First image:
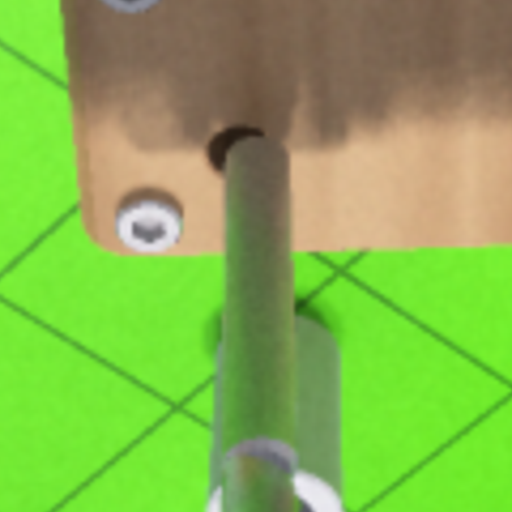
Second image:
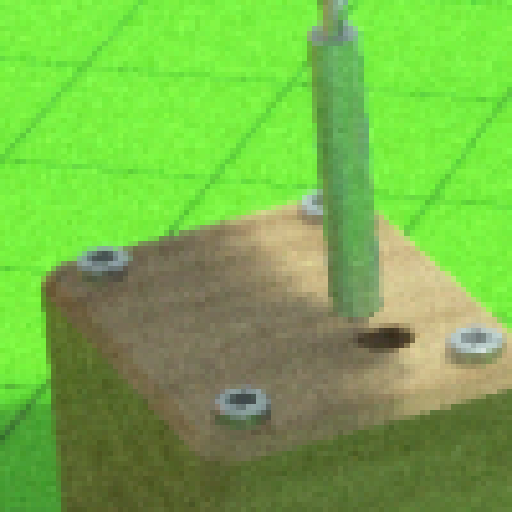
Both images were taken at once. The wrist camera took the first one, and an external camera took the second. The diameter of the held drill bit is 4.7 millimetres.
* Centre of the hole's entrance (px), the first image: (239, 154)
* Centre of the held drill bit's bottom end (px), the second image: (357, 311)
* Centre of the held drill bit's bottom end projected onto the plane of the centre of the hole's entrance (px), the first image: (258, 133)

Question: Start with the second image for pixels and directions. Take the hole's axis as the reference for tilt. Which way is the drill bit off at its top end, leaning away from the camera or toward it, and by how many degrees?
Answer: Away from the camera, 2°

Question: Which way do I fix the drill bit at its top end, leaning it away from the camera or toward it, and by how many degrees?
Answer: Toward the camera, 2°

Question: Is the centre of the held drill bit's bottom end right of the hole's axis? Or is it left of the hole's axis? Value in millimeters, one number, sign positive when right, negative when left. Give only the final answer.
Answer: -2.4

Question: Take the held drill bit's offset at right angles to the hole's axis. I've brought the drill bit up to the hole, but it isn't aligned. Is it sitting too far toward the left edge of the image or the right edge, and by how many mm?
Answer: The left edge, 2.4 mm
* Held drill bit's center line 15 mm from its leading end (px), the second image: (343, 157)

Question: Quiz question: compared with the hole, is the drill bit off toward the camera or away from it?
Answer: Away from it

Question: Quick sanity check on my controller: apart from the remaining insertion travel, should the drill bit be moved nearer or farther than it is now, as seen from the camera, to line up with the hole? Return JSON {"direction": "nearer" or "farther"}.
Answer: {"direction": "nearer"}
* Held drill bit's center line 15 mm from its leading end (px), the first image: (258, 315)
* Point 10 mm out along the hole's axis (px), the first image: (234, 254)

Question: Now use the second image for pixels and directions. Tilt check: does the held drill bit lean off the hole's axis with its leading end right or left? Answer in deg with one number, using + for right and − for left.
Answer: 1
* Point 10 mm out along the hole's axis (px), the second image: (378, 236)
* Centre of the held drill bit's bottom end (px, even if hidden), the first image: (257, 156)
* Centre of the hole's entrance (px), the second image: (385, 337)
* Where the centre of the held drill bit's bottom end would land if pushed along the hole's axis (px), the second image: (358, 336)

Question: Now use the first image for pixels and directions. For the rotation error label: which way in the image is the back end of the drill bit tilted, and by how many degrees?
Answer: Right, 2°

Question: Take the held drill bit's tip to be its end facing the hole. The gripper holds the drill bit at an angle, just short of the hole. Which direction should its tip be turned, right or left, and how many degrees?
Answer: Right, 2 degrees
